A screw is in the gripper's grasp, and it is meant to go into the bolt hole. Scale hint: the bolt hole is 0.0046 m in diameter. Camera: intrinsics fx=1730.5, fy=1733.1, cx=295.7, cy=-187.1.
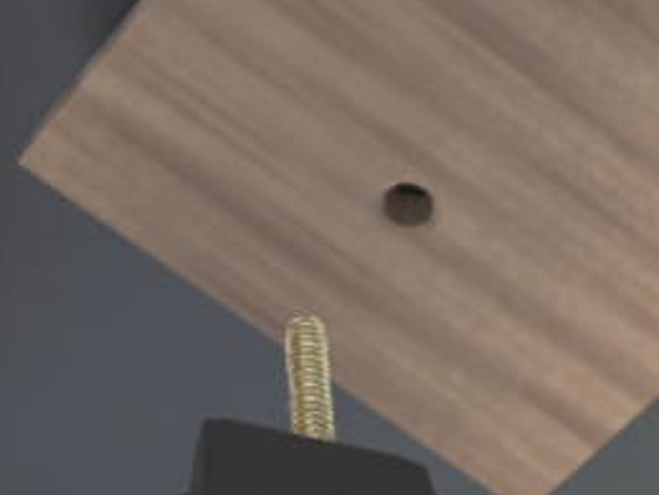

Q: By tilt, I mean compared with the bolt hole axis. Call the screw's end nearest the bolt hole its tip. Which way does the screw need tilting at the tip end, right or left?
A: Right

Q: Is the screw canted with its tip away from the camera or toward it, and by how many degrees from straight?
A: Tip toward the camera, 2°

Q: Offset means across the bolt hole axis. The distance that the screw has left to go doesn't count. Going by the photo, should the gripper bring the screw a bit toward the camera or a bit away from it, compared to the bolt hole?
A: A bit away from the camera, 0.9 mm.

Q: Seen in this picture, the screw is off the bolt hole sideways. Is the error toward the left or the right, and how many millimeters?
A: Toward the left, 6.5 mm
